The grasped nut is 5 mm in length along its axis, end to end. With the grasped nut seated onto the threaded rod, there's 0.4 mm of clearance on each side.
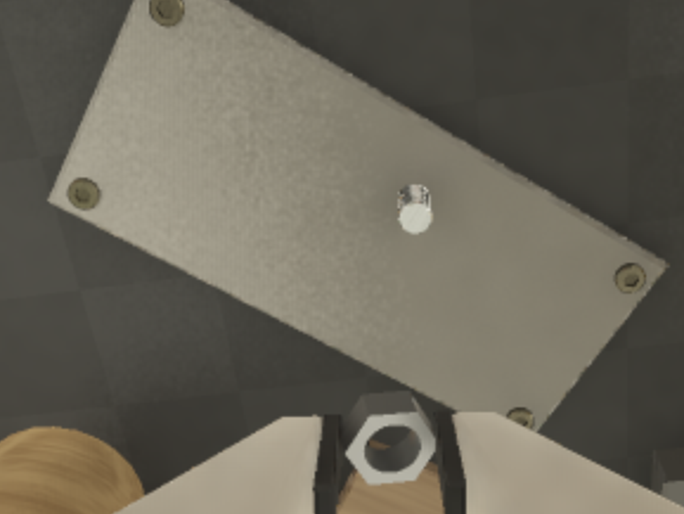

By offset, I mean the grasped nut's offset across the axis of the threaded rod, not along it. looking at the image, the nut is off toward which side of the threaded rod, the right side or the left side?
the left side
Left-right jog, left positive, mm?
-6.2 mm
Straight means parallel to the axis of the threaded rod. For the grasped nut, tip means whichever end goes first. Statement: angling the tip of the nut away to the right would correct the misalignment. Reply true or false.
true
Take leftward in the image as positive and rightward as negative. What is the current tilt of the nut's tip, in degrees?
10°
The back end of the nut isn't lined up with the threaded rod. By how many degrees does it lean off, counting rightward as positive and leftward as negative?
+10°
